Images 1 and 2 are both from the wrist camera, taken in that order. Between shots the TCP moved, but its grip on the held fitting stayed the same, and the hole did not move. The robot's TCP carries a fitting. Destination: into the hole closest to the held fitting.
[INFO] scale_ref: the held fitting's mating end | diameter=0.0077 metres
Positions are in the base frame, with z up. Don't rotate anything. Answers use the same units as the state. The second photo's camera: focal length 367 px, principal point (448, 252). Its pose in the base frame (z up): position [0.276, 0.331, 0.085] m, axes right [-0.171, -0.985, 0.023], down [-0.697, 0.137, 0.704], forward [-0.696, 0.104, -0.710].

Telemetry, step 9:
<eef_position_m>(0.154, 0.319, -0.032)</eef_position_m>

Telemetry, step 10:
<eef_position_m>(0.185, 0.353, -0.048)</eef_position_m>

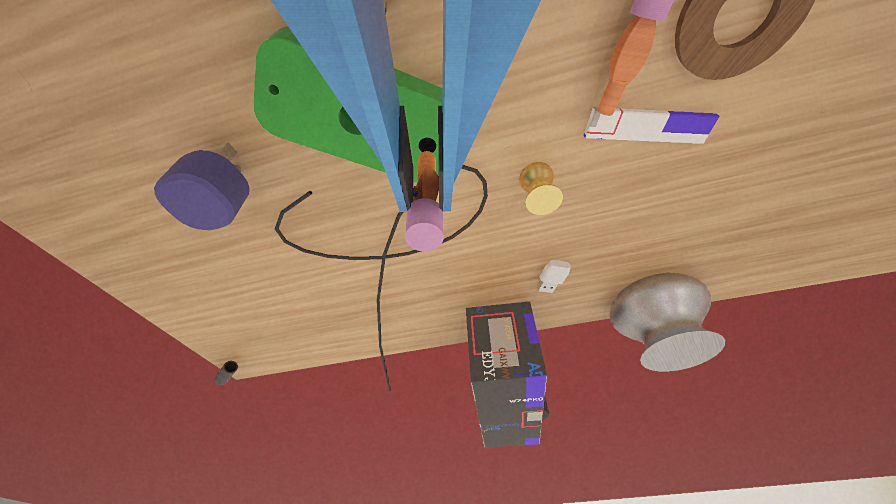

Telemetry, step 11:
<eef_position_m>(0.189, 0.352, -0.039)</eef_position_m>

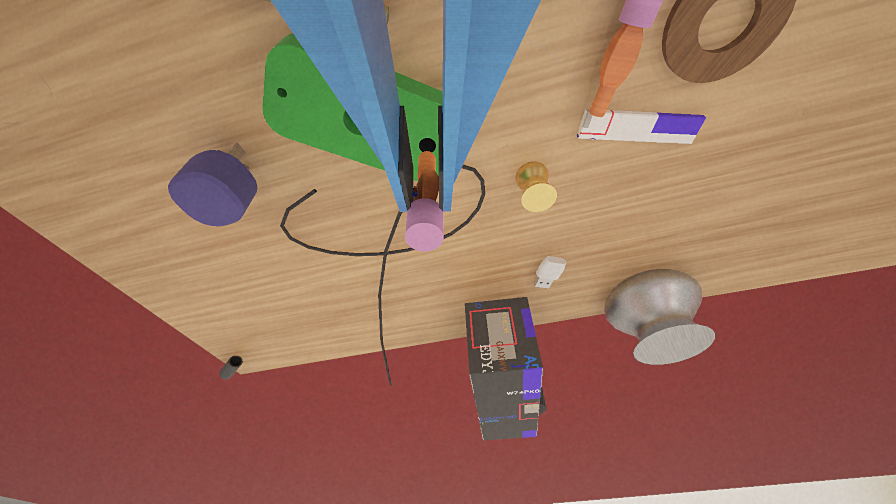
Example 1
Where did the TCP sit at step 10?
(0.185, 0.353, -0.048)
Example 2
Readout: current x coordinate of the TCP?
0.189 m
